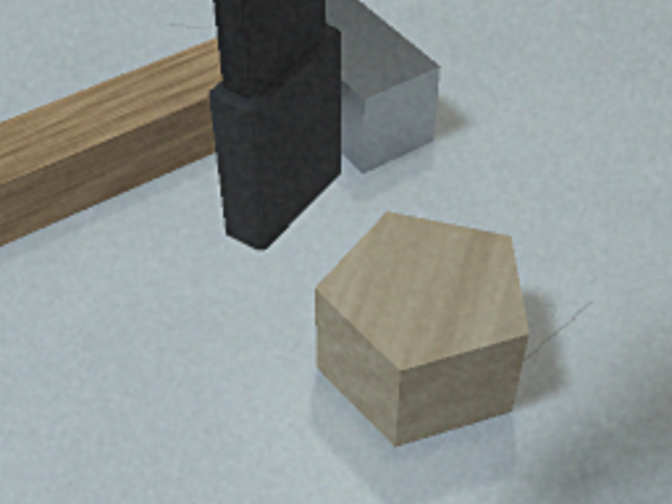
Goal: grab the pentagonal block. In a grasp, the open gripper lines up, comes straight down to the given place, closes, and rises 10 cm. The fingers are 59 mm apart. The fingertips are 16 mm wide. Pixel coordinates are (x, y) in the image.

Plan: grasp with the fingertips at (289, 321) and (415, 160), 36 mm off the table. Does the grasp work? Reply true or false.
false
